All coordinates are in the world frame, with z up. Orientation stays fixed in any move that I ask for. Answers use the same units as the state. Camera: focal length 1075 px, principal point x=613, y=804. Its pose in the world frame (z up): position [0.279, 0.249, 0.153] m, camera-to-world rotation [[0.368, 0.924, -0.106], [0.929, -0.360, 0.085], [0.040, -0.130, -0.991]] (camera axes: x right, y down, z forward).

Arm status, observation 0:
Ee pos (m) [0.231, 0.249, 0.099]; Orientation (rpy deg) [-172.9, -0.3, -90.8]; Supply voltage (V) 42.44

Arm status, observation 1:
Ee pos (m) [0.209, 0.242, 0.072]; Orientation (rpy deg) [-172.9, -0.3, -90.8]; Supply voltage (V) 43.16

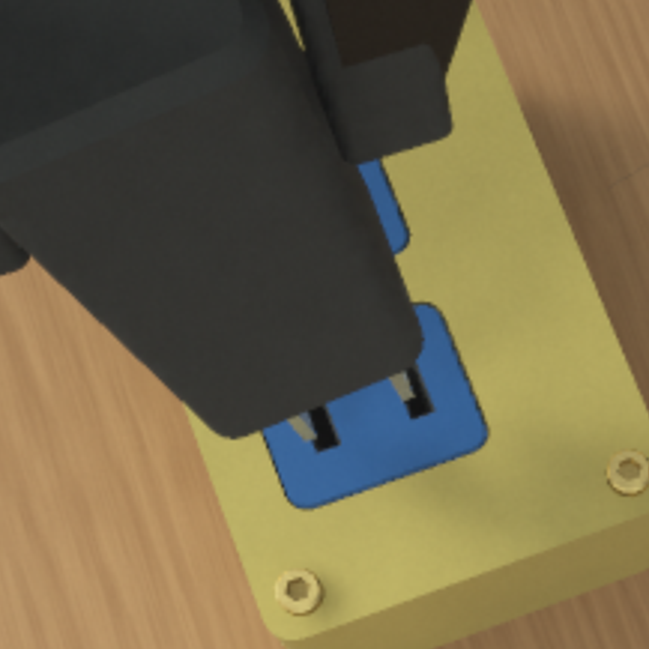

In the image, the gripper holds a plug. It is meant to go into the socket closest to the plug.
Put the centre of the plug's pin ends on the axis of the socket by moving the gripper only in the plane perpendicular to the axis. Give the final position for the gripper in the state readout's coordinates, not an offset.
[0.206, 0.243, 0.072]

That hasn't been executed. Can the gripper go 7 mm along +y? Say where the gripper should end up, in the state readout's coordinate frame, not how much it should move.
[0.209, 0.249, 0.072]
